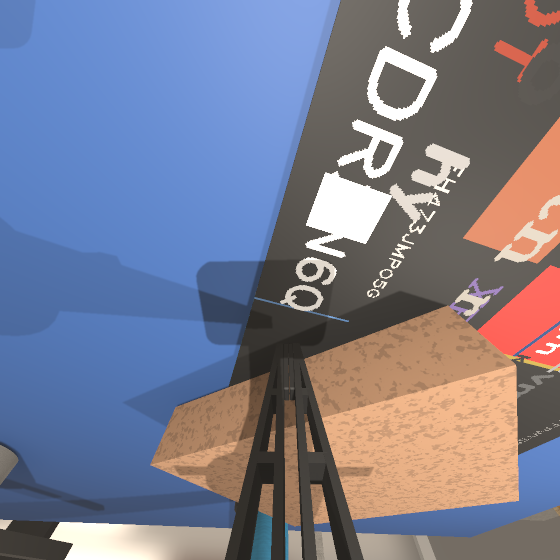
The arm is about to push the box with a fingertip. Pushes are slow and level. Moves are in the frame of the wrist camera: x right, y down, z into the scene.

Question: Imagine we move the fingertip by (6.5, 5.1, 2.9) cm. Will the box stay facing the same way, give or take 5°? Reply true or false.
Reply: false

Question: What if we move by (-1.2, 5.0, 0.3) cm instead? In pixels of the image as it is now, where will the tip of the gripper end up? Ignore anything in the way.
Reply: (266, 440)

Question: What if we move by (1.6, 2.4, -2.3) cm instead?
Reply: (330, 427)

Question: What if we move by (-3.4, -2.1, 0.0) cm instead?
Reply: (224, 309)

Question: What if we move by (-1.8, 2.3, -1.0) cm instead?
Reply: (252, 405)

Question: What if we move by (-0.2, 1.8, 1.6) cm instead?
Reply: (284, 370)
